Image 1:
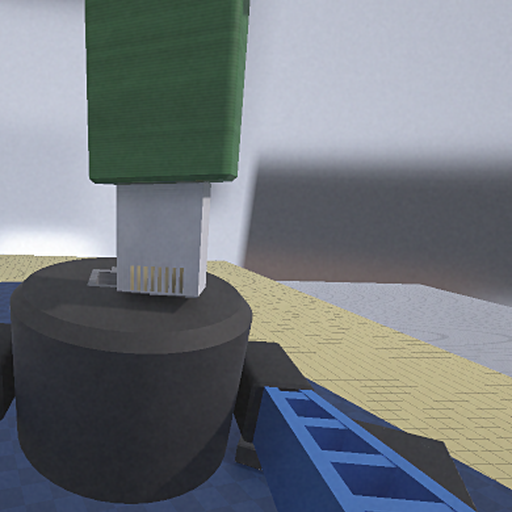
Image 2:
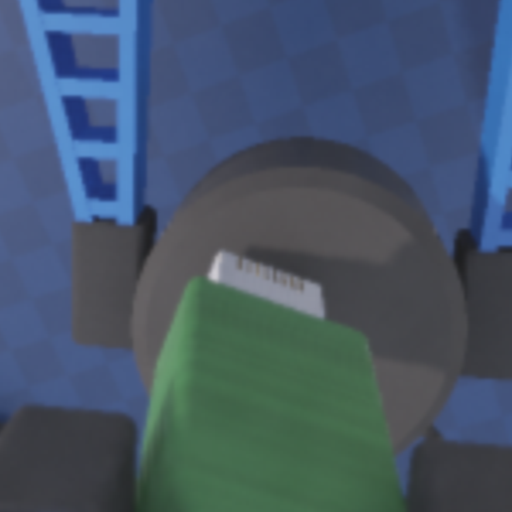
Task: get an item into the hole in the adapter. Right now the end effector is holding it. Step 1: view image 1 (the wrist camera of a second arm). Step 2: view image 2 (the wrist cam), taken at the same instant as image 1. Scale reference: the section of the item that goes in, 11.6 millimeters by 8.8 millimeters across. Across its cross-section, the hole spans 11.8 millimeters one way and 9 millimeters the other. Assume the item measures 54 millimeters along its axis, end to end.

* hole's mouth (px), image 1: (131, 279)
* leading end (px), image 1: (161, 290)
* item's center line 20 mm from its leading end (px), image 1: (165, 142)
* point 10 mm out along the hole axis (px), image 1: (136, 219)
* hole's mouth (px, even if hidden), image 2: (293, 366)
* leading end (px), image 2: (259, 293)
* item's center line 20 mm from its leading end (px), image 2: (261, 376)
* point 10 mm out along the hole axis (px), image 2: (291, 397)
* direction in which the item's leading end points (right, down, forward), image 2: [0.04, -0.46, 0.89]
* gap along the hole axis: 2 mm
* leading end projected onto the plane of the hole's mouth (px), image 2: (259, 289)
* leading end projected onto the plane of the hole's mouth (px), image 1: (160, 299)
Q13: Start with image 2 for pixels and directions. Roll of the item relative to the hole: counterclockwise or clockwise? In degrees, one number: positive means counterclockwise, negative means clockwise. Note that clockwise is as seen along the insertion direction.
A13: -17
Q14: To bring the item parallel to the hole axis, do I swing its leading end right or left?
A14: right
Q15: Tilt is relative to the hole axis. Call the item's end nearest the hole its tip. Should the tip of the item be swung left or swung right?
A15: It should be swung right.
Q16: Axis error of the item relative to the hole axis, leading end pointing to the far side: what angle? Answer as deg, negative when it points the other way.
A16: -7
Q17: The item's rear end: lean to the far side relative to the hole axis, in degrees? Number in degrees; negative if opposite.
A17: 7
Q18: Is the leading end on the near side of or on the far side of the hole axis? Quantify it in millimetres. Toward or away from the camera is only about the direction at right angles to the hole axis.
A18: 9 mm to the near side
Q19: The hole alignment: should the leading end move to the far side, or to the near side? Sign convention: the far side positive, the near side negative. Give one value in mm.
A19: 9
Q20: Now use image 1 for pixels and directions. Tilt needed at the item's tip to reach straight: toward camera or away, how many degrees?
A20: Away, 7°
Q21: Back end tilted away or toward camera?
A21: away
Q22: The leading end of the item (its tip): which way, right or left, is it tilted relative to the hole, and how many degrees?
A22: Right, 4°
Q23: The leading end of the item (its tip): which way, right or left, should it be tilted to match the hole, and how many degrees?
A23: Left, 4°
